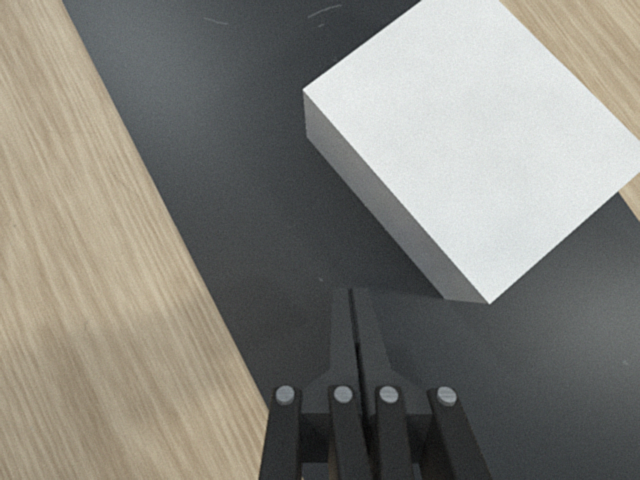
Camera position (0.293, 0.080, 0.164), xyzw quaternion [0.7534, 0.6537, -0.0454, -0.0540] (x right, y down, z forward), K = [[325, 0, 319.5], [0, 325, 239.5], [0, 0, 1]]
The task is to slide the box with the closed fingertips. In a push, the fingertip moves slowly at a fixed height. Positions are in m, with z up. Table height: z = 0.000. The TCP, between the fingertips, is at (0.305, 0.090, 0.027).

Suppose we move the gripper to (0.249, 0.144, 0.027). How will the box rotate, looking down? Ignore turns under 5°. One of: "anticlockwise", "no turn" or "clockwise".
no turn

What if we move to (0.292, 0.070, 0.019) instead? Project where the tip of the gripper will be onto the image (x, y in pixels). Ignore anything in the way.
(297, 286)

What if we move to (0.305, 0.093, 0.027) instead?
(354, 309)

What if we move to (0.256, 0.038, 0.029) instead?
(210, 212)

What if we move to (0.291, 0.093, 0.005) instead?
(344, 277)
